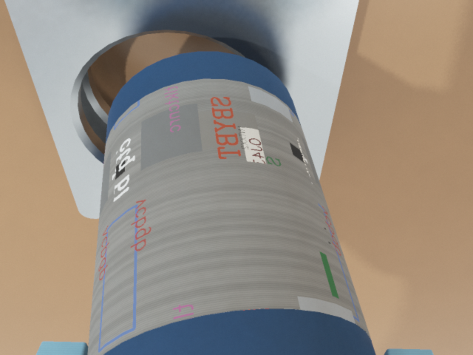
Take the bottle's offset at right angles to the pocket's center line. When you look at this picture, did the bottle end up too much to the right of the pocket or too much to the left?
right
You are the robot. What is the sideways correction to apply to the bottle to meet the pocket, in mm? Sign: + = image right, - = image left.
-9 mm
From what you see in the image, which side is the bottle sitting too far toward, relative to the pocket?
The right
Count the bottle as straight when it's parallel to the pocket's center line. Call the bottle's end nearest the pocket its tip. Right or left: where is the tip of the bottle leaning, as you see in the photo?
left
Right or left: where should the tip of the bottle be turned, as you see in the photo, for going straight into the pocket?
right
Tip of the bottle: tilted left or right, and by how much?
Left by 4°
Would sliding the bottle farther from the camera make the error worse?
No
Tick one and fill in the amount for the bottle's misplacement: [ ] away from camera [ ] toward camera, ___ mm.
Toward camera, 6 mm
